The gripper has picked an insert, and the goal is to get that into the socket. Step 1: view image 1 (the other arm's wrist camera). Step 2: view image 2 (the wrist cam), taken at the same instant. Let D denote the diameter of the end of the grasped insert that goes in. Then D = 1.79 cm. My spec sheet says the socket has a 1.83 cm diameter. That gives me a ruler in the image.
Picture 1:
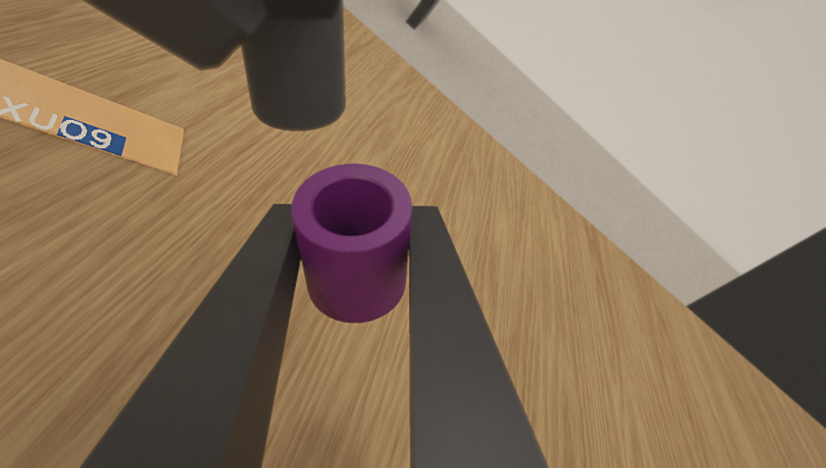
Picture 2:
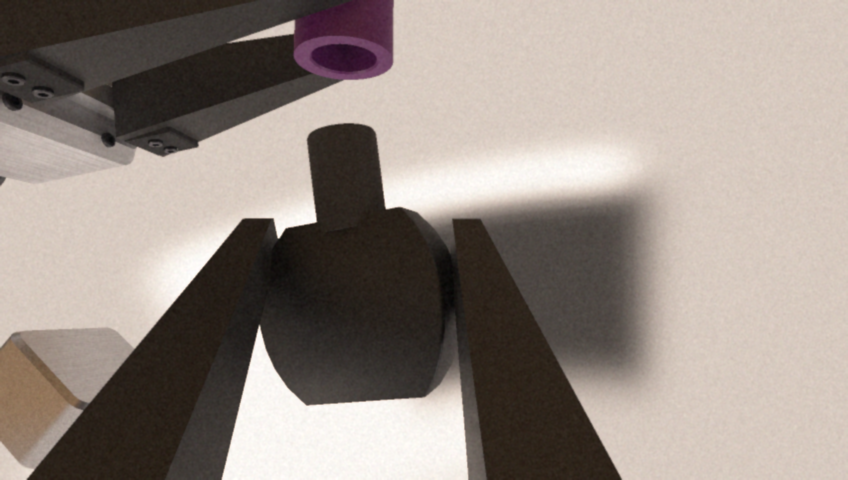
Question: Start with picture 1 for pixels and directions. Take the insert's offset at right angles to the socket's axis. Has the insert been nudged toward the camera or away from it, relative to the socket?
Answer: Away from it
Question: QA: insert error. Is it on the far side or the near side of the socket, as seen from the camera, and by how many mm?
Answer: Far side, 4 mm
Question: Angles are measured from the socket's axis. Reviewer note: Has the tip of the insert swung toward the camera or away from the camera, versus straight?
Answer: The tip has swung 7° toward the camera.
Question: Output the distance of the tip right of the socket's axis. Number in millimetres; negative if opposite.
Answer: -9
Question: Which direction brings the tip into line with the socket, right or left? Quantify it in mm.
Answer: right, 9 mm
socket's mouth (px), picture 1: (352, 204)
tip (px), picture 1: (299, 108)
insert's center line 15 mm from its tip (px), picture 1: (292, 30)
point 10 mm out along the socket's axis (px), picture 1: (350, 172)
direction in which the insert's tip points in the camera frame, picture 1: [-0.07, 0.73, 0.68]
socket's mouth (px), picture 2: (344, 60)
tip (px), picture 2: (341, 134)
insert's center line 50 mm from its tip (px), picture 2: (365, 328)
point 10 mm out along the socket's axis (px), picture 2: (343, 94)
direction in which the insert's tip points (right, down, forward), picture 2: [-0.14, -0.99, 0.09]
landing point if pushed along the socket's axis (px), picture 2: (342, 43)
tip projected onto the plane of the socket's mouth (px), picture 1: (312, 195)
